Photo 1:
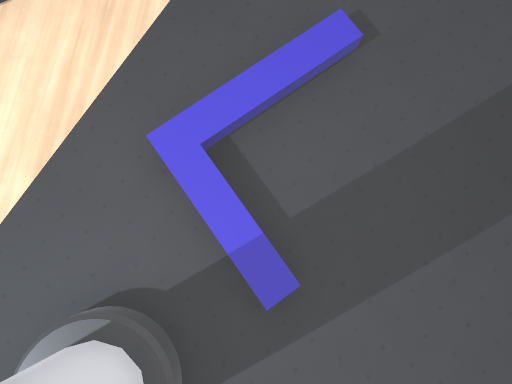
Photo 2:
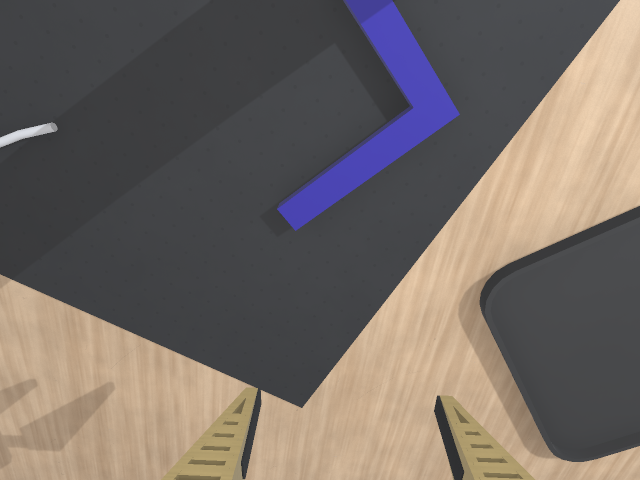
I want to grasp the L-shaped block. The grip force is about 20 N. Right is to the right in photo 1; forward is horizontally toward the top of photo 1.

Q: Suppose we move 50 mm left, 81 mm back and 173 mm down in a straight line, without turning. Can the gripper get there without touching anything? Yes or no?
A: Yes
